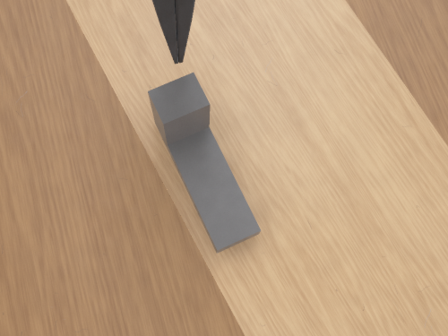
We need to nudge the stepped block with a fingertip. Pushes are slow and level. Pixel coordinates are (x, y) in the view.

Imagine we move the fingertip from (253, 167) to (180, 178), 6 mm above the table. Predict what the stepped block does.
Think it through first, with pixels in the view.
In the view, it goes mostly left.
The center of mass is at (195, 150). Projected to the push's height, it's at (196, 155).
The push's line passes below the center of mass.
Pushing left, below the center of mass, turns it clockwise.
Answer: It slides, and turns clockwise by about 45° (seen from above).
